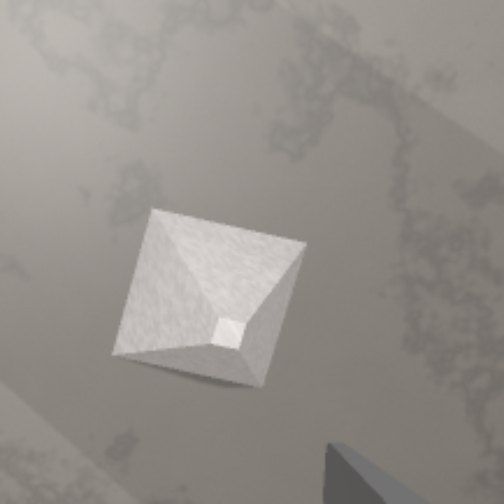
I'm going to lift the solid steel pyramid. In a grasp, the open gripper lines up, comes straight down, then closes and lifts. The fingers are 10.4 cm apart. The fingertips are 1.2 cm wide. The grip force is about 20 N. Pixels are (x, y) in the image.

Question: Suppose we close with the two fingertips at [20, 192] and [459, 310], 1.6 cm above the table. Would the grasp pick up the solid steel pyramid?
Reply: No.
